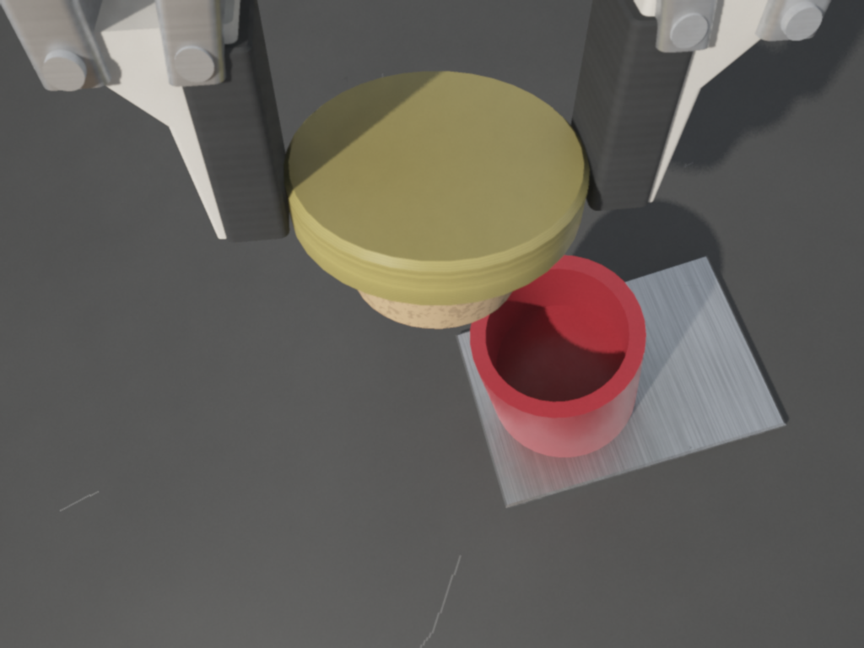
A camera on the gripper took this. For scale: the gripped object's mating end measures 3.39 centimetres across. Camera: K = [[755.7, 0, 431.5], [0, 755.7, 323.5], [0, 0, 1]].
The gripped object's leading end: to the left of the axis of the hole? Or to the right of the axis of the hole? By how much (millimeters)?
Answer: Left, 20.1 mm
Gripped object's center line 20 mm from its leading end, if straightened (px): (410, 206)
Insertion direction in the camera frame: [0.19, 0.36, 0.91]
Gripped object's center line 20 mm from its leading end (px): (436, 176)
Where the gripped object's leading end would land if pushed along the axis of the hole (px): (476, 357)
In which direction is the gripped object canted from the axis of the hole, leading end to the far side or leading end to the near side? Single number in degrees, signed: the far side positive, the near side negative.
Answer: -15
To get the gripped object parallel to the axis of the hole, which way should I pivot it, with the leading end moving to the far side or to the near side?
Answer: Far side
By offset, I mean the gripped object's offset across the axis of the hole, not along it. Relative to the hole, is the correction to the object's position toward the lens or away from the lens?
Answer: Away from the lens
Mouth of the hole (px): (555, 333)
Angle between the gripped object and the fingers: 0°
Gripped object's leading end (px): (435, 263)
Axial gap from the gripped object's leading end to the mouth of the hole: 52.4 mm
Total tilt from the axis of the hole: 20°
